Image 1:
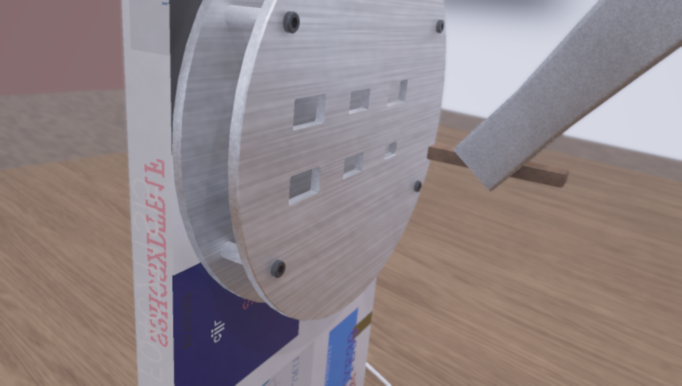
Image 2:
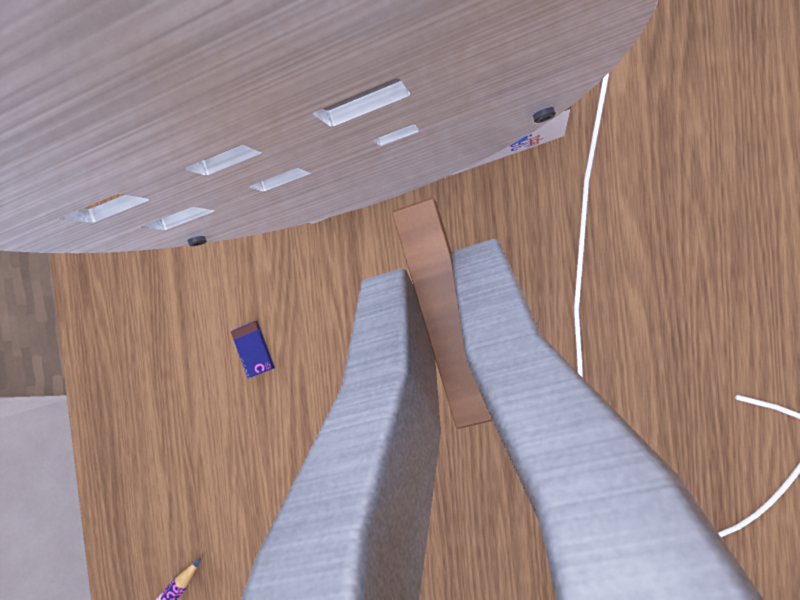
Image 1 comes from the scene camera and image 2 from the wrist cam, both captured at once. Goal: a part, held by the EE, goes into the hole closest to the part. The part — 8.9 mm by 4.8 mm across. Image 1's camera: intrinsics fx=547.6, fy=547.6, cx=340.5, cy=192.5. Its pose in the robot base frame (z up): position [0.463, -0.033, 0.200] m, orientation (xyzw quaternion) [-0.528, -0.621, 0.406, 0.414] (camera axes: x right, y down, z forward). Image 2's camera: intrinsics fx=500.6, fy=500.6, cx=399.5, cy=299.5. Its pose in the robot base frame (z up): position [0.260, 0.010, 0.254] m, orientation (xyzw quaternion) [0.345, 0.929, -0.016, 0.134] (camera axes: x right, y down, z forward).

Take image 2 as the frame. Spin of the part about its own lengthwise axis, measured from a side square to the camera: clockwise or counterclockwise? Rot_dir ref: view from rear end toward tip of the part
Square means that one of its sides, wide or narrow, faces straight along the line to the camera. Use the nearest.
counterclockwise
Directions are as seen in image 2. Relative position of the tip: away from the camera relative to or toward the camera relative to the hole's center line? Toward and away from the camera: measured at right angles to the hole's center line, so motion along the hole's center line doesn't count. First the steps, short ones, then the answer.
Image 2: tip at [413, 205], hole at [396, 135]
Image 1: tip at [431, 150], hole at [390, 150]
Let g be the gap along the axis, d the offset away from image 2's camera, and s the offset to the right in image 2
s ≈ -0.4 mm
In image 2 it looks 14.0 mm out along the axis: 0.95 g + 0.31 d = 14.0
In image 1 it looks -2.9 mm across the axis (down is positive): 1.0 d - 0.08 s = -2.9
Solving: g = 15.7 mm, d = -2.9 mm
Answer: toward
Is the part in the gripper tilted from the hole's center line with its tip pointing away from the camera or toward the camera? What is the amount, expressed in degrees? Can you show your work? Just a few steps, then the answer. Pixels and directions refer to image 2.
Tip at [413, 205]
30 mm back along its center line: [456, 346]
If it were straight, that would be at [454, 346]
The difference has a component of 0.1 px toward the camera
At about 0.53 px/mm, that's 0.1 / 0.53 = 0.2 mm
Its rear end leans asin(0.2 / 30) = 0° that way
Answer: 0°
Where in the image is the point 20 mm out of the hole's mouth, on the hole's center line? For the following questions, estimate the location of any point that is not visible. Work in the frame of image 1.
[441, 161]
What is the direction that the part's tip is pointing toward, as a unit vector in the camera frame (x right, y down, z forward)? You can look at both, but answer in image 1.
[-0.87, -0.23, 0.45]
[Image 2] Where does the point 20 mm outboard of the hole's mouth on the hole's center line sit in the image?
[422, 227]
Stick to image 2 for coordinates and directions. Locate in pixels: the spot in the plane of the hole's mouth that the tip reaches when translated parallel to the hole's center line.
[392, 131]
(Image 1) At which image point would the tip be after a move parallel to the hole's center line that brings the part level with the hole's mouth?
[391, 142]
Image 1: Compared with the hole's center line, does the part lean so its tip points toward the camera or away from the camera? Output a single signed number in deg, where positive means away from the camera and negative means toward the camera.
-1
